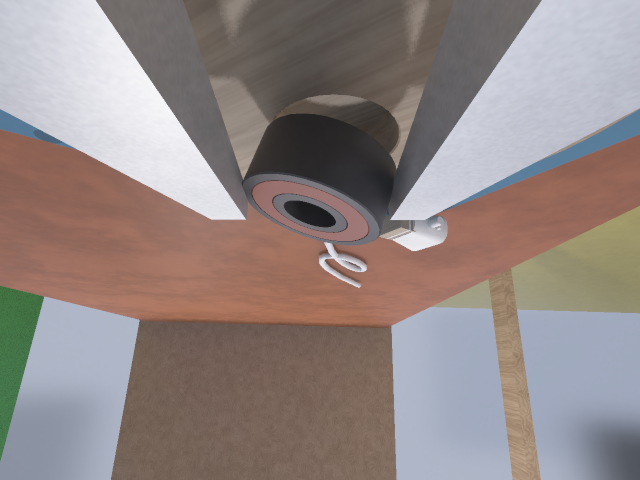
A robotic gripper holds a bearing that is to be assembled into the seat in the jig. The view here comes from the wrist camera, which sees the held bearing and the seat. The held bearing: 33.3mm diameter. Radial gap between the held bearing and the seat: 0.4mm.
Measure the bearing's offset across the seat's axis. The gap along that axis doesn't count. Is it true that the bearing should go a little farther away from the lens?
Yes
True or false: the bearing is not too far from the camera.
True
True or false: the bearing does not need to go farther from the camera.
False
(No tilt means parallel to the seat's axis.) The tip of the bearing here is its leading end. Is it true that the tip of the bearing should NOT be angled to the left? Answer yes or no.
no
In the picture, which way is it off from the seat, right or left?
left
